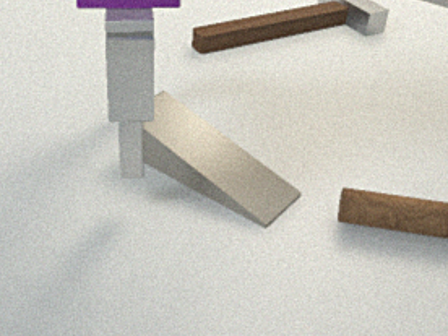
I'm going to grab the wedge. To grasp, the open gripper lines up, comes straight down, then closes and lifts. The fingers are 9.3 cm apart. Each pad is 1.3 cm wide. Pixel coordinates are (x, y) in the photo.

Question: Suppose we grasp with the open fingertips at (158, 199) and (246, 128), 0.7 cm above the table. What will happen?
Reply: It's held firmly, and lifts cleanly.
